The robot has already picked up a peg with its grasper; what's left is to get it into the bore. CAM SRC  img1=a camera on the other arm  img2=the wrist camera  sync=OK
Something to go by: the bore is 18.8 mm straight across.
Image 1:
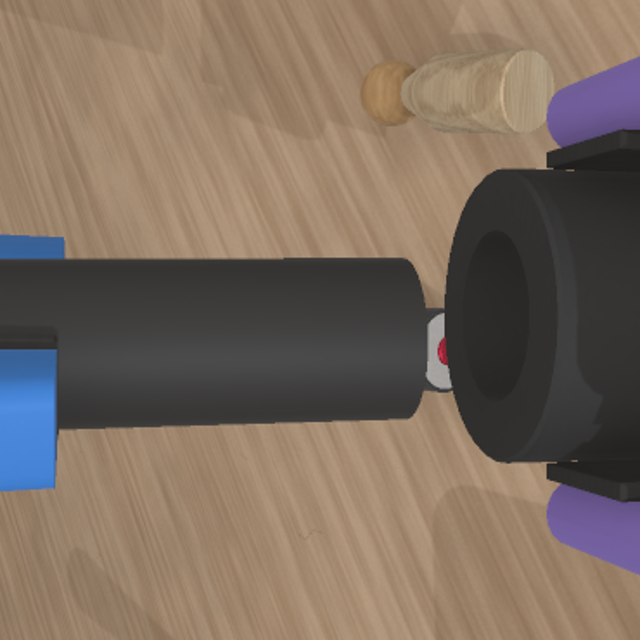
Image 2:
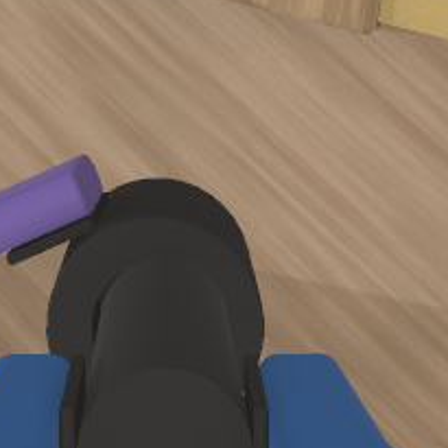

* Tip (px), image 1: (402, 338)
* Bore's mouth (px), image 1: (493, 315)
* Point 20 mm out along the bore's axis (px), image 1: (315, 315)
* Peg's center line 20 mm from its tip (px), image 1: (223, 341)
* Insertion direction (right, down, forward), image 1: [0.98, 0.00, 0.19]
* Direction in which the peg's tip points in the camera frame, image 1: [0.98, -0.01, 0.17]
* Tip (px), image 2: (163, 321)
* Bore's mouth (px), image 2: (155, 327)
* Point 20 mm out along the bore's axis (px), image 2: (153, 368)
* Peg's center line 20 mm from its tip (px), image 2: (164, 362)
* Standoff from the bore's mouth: 9.5 mm
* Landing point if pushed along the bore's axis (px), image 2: (164, 303)
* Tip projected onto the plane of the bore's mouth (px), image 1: (484, 338)
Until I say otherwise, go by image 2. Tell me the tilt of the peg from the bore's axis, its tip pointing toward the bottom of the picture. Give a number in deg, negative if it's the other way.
0.9
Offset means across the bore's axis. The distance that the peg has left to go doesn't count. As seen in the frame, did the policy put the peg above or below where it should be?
Above
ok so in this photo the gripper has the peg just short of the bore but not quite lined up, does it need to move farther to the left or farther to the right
farther to the left
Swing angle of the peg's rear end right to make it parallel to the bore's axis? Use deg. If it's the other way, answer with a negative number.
-0.4
